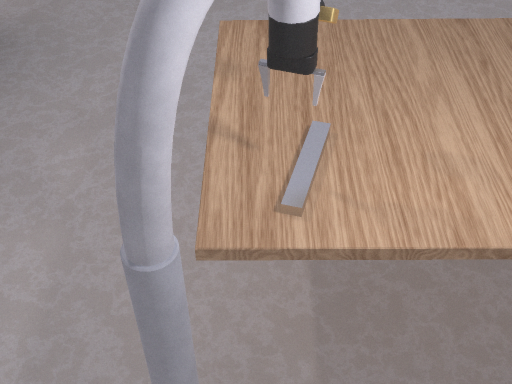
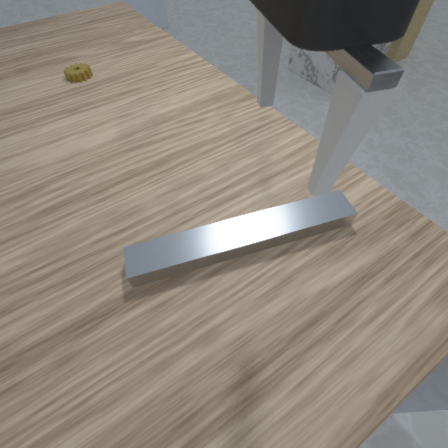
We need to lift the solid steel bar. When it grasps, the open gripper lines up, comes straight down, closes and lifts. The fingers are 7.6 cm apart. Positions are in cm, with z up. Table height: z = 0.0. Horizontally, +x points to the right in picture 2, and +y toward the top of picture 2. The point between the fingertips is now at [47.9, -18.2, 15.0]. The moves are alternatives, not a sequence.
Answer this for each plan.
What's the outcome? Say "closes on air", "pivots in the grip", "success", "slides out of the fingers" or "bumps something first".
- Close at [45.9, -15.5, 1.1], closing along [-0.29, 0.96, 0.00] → success
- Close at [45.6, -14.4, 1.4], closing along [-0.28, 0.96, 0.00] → success
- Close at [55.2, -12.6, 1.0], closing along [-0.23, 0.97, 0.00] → pivots in the grip
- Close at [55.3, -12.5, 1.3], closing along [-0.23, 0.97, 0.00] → pivots in the grip
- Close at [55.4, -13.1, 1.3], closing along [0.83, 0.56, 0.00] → bumps something first
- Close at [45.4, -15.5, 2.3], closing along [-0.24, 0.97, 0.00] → closes on air
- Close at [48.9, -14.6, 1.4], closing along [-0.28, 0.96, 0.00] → pivots in the grip
